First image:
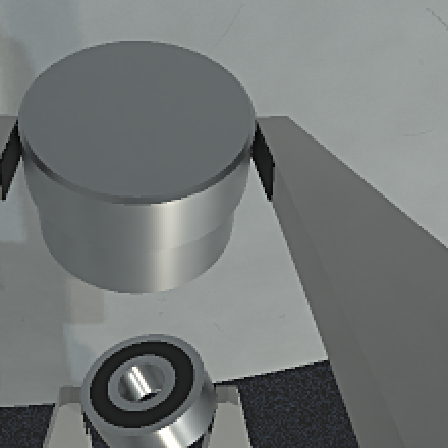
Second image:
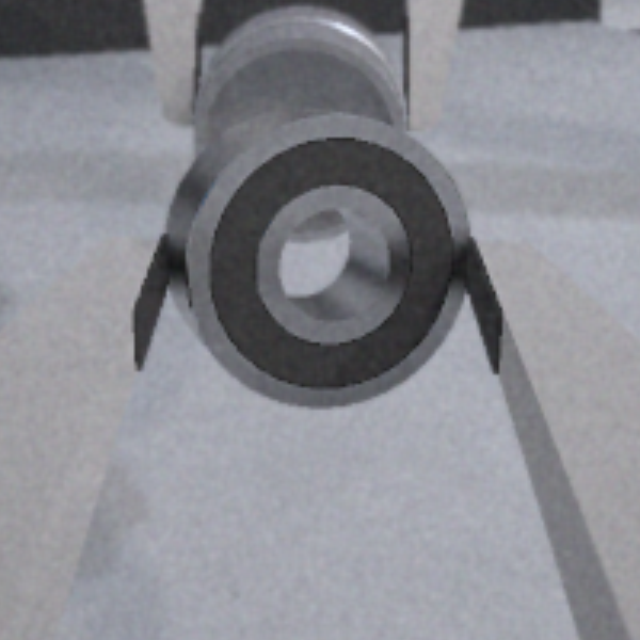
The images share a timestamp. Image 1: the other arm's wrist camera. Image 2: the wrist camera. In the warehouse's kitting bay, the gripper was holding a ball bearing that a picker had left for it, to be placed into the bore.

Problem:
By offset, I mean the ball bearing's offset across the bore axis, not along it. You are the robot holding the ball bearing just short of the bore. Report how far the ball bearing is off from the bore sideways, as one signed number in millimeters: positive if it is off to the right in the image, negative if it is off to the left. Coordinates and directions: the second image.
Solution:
+1 mm

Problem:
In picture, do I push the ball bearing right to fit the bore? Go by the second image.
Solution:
No

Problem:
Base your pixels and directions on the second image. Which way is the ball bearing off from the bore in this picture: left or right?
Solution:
right

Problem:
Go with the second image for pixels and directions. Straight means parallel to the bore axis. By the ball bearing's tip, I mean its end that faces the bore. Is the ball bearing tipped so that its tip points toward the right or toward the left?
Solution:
Its tip points toward the left.

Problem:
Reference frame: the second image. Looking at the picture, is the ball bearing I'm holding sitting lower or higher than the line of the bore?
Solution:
higher

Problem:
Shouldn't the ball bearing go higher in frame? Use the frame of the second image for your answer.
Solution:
No

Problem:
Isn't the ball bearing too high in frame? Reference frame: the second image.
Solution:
Yes

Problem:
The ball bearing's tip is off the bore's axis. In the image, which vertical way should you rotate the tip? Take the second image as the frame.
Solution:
Up

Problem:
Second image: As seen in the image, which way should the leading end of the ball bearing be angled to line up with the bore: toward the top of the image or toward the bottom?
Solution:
top
